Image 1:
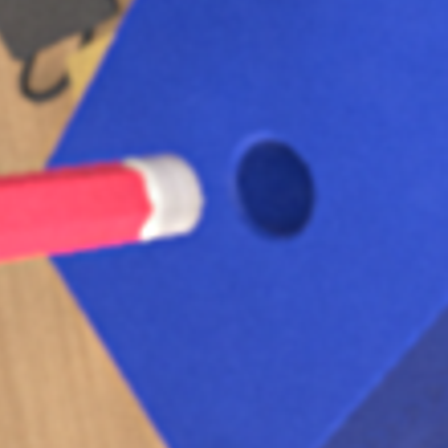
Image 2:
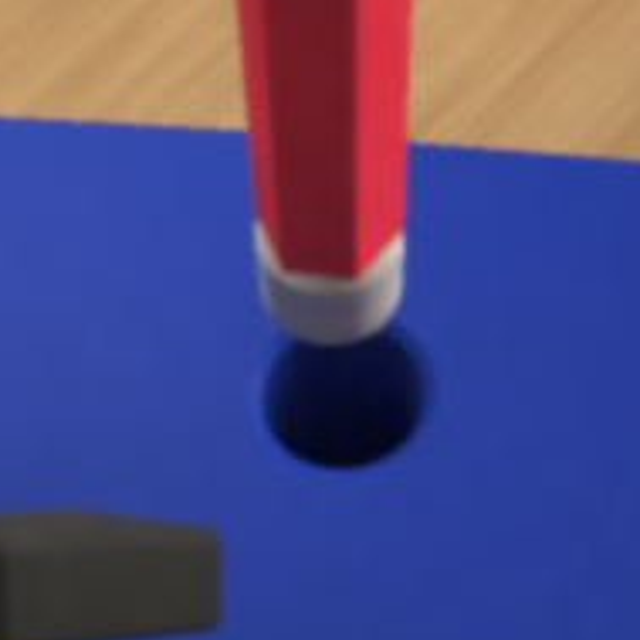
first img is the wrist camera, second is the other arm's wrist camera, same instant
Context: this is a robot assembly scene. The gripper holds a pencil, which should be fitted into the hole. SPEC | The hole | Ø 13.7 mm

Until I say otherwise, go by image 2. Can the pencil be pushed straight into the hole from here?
Not yet. Swing the pencil's rear end 3.5° left, pivoting on its leading end. Then guide it straight in.
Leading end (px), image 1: [178, 192]
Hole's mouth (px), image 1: [269, 187]
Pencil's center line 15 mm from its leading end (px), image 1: [90, 204]
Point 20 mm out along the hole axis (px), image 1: [166, 195]
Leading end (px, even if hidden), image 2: [330, 289]
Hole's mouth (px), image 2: [342, 390]
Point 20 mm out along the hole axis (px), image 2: [322, 256]
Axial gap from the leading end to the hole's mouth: 16.9 mm
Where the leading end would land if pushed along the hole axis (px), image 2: [346, 399]
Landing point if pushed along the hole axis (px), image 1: [263, 185]

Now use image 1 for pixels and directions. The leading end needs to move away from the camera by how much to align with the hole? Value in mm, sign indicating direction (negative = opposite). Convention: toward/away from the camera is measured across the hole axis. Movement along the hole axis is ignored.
-0.9

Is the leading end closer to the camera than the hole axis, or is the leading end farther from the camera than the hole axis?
Farther
